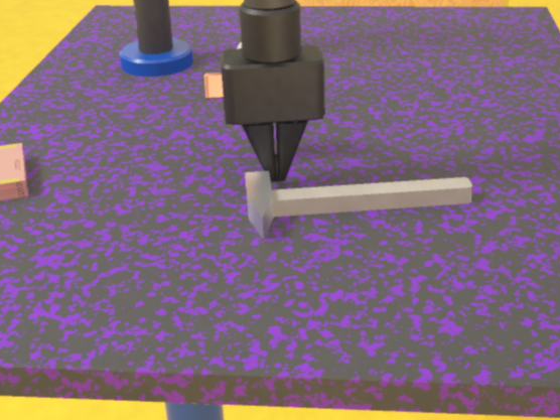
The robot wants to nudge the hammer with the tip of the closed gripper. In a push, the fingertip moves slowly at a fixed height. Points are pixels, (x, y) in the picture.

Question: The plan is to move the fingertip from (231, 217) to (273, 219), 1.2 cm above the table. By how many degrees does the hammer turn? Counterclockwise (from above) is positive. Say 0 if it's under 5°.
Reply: 26

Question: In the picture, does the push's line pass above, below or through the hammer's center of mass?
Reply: Below it

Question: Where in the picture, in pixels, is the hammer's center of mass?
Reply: (273, 199)

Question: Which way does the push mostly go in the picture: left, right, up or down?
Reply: right
